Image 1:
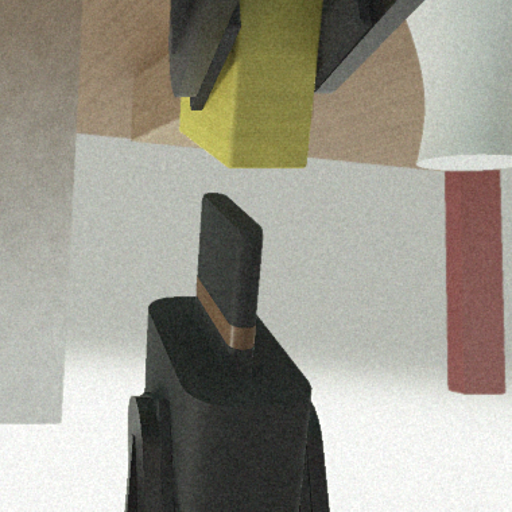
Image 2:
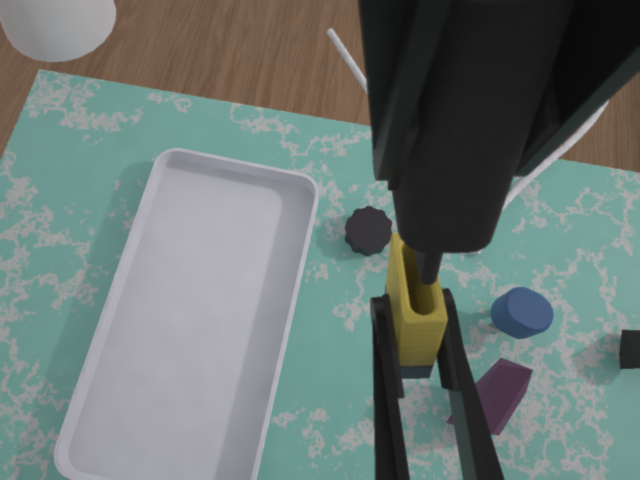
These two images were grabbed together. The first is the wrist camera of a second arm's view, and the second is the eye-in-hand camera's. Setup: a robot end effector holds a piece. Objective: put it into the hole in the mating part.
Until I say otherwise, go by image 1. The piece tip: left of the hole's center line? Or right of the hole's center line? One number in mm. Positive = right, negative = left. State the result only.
0.0
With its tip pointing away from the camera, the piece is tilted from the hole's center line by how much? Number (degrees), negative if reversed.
0.0
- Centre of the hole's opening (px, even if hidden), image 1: [235, 147]
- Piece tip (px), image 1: [230, 209]
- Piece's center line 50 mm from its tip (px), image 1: [214, 425]
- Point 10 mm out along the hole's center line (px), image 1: [231, 195]
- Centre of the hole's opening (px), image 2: [417, 273]
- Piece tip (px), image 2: [422, 250]
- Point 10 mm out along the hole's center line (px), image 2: [421, 256]
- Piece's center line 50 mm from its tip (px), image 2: [446, 128]
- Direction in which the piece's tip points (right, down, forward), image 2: [0.02, 0.65, 0.76]
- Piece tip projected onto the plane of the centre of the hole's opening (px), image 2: [417, 273]
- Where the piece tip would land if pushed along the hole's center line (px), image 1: [235, 147]
